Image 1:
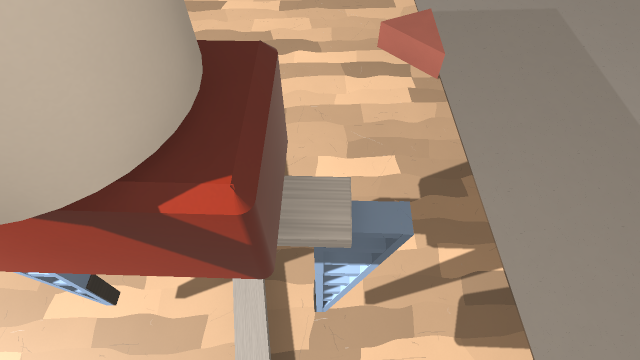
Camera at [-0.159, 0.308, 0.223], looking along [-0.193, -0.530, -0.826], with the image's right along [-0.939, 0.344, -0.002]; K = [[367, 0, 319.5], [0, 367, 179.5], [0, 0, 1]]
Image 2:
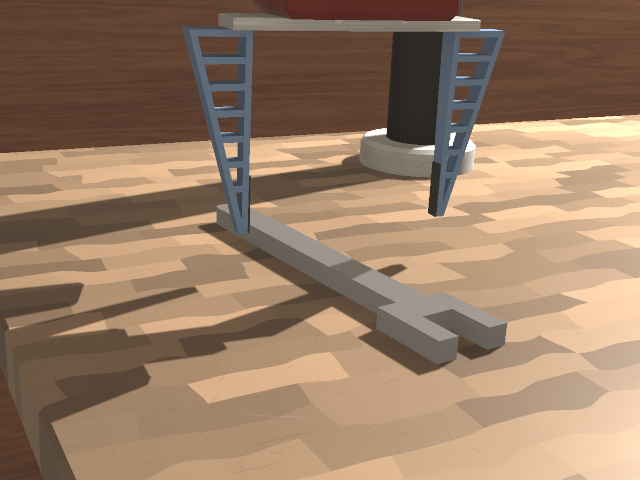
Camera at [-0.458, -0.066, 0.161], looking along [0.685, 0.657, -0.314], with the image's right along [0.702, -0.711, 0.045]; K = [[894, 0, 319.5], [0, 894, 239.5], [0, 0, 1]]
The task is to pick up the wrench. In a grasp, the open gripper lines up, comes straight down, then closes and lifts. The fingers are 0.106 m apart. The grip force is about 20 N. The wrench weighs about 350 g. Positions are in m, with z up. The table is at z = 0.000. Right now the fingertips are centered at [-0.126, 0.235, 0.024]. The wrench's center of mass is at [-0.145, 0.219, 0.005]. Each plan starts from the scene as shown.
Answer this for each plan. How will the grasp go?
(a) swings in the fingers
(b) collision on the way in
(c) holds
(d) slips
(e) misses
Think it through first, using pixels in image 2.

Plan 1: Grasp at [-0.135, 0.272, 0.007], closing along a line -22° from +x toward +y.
Open fingertips: [187, 246] and [367, 230]
Their height above the table: 0.007 m
Way in: clear.
The fingers overlap it by 0.003 m from their tips.
Width at the pads: 0.019 m
Once gripped, the pads press on it about 10° from head-on.
Weight: about 350 g
Center of mass: [339, 271], 0.055 m horizontally from the middle of where it's gripped
That's more twist than the pads can resist.
Answer: a

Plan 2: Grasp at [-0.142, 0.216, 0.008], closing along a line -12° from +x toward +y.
Open fingertips: [256, 284] and [430, 252]
Their height above the table: 0.008 m
Way in: clear.
The fingers overlap it by 0.003 m from their tips.
Width at the pads: 0.017 m
Once gripped, the pads press on it head-on.
Weight: about 350 g
Center of mass: [339, 271], 0.003 m horizontally from the middle of where it's gripped
The pads can hold that.
Answer: c

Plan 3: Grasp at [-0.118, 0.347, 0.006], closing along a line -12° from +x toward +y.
Open fingertips: [138, 213] and [293, 194]
Their height above the table: 0.006 m
Way in: clear.
Between the pads: nothing. They close 0.011 m to the side of it.
Answer: e

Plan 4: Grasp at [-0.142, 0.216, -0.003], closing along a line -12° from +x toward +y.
Open fingertips: [254, 305] and [426, 271]
Their height above the table: -0.003 m
Way in: a finger hits the table at [431, 267].
Answer: b

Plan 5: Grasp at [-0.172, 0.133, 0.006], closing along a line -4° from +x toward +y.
Open fingertips: [353, 375] and [520, 311]
Their height above the table: 0.006 m
Way in: clear.
The fingers overlap it by 0.005 m from their tips.
Width at the pads: 0.040 m
Once gripped, the pads press on it about 5° from head-on.
Weight: about 350 g
Center of mass: [339, 271], 0.088 m horizontally from the middle of where it's gripped
That's more twist than the pads can resist.
Answer: a
